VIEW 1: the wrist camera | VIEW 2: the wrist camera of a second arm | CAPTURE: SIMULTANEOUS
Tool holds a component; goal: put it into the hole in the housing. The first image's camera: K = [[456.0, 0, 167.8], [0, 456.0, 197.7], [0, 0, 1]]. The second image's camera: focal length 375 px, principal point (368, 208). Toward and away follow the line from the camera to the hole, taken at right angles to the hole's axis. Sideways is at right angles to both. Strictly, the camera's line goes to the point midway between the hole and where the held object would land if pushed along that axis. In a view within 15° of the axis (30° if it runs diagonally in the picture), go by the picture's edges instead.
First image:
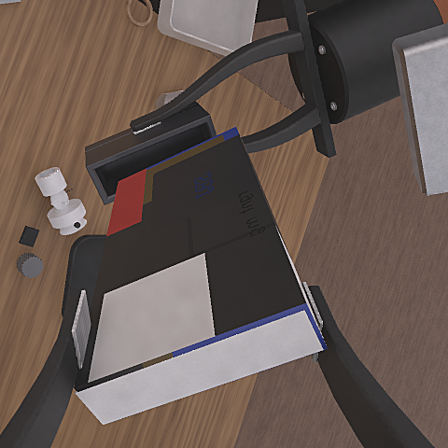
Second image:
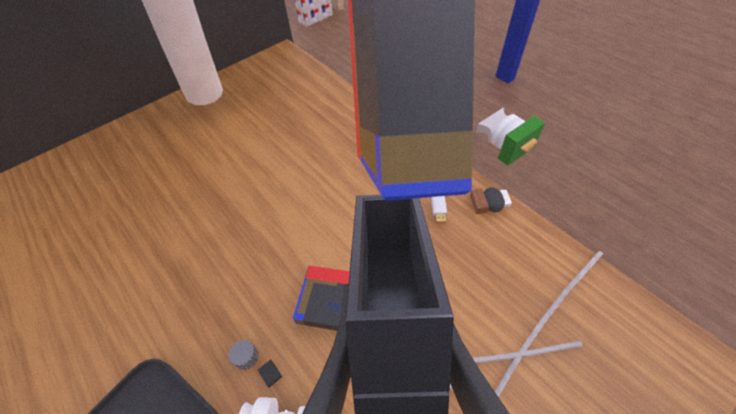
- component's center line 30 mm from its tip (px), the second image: (392, 46)

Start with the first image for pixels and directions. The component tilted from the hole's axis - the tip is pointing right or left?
right
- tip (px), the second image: (397, 171)
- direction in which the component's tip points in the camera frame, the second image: [0.05, 0.96, 0.26]
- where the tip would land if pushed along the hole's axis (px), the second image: (398, 256)
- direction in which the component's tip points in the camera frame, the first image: [0.00, -0.47, 0.88]
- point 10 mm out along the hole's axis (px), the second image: (390, 209)
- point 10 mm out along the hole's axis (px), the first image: (159, 167)
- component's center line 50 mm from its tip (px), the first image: (186, 220)
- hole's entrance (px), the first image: (156, 161)
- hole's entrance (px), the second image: (391, 238)
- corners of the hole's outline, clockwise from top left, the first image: (94, 170), (206, 123), (215, 152), (108, 197)
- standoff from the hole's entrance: 26.0 mm

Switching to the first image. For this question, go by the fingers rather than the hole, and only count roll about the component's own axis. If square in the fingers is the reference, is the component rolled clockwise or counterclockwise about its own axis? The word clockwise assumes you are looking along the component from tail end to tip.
counterclockwise
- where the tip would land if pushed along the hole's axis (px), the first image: (173, 151)
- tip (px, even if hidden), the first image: (182, 167)

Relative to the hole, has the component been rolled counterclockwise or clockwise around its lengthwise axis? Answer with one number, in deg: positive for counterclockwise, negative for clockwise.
6.5

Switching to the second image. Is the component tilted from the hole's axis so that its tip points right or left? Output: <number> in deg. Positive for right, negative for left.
0.6

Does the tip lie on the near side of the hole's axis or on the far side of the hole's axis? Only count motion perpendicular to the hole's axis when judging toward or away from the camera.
near side

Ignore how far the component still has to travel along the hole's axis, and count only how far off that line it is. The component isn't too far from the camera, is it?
No, it isn't.
